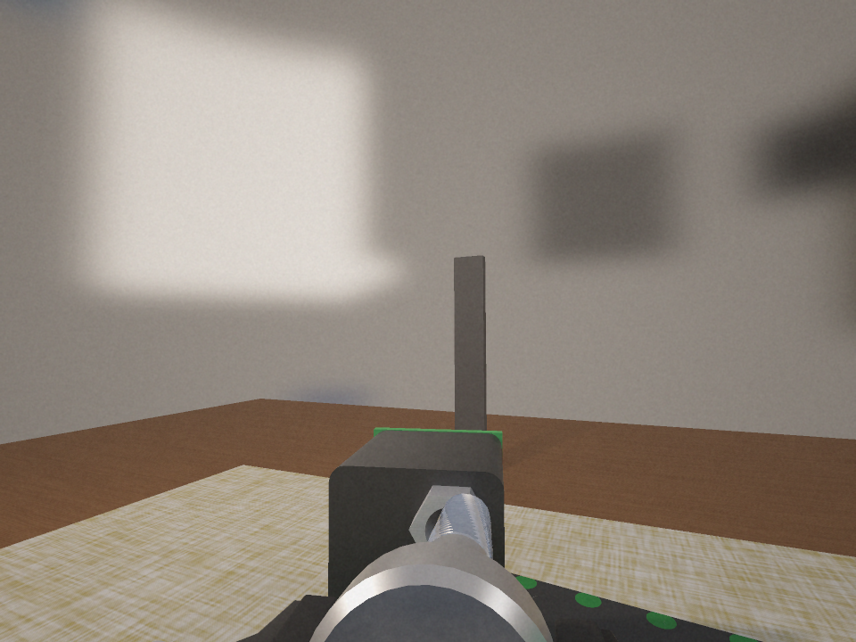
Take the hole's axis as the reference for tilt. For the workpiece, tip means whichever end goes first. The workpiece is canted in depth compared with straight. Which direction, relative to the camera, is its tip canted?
Away from the camera
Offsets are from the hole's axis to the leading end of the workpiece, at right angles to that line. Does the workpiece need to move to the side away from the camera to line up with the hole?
Yes
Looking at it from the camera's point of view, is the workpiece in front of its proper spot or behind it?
front
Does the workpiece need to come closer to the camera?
No.
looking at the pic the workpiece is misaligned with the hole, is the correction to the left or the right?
to the left
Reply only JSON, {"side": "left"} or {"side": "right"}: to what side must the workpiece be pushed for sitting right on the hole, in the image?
{"side": "left"}
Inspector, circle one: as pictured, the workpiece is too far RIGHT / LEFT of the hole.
Right
